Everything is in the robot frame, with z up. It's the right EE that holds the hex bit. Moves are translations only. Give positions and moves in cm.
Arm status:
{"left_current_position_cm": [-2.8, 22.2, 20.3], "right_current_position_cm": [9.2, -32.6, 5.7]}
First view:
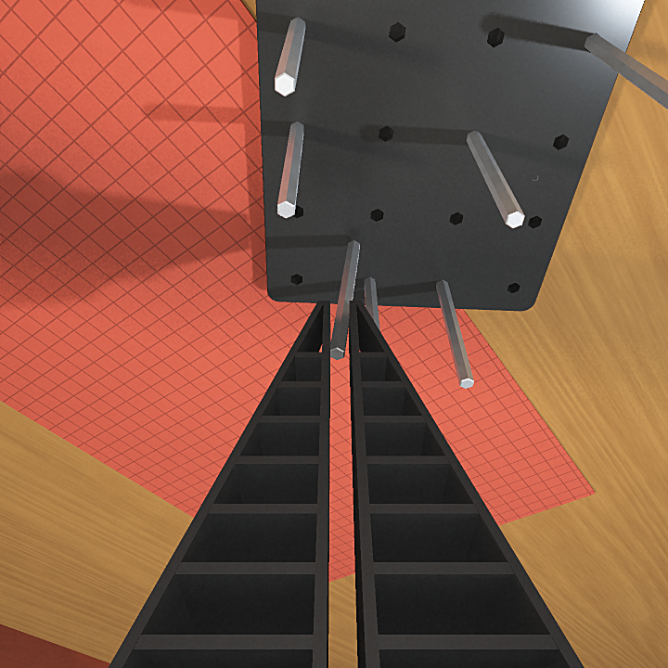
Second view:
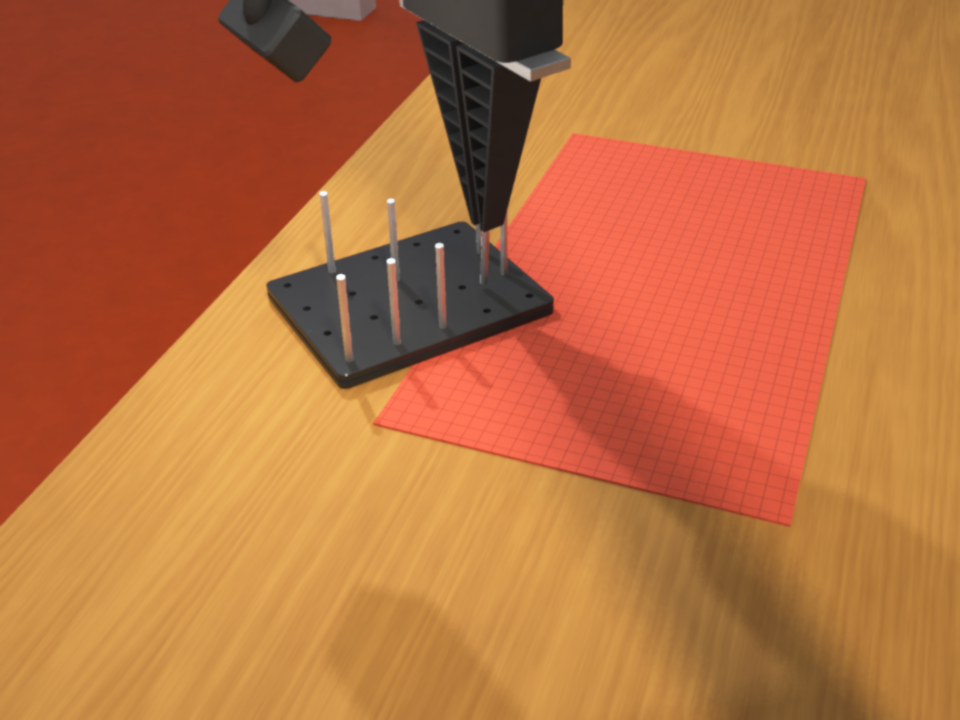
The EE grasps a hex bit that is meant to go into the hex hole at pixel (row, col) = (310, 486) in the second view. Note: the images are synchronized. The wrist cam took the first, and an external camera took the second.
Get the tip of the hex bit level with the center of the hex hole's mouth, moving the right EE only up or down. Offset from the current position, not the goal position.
[0.0, 0.0, -0.4]
